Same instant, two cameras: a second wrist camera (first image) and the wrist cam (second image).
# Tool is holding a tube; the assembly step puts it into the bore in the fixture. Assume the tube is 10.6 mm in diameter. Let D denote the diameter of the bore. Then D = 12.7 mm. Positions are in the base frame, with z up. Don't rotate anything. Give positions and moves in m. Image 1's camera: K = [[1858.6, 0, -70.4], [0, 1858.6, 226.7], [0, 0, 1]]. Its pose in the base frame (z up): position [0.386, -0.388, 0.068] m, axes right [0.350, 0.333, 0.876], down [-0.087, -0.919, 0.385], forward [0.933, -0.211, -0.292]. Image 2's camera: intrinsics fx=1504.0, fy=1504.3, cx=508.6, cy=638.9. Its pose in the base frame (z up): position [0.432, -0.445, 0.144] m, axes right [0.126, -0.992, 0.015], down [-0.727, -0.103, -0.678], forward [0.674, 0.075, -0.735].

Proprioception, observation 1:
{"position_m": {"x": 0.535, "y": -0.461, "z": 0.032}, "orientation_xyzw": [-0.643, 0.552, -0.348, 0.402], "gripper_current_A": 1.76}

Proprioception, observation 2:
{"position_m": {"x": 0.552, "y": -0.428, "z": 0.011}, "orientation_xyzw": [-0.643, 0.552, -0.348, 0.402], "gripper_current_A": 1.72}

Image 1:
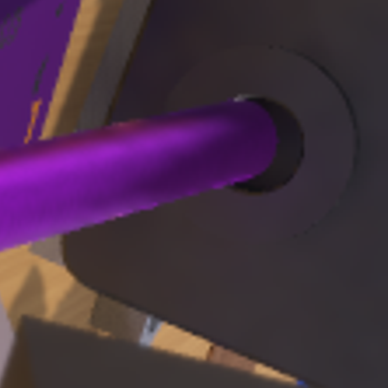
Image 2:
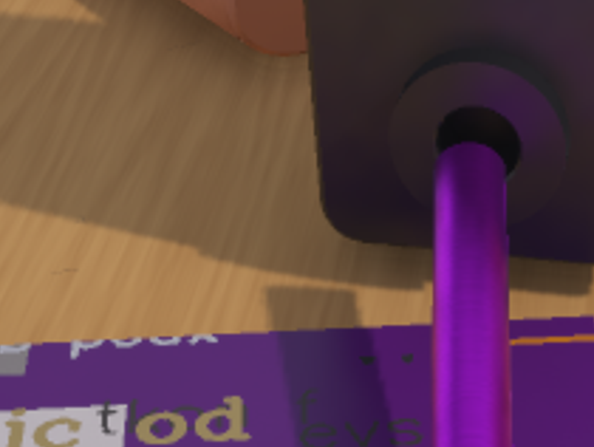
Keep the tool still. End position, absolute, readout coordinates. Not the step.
{"x": 0.552, "y": -0.428, "z": 0.011}
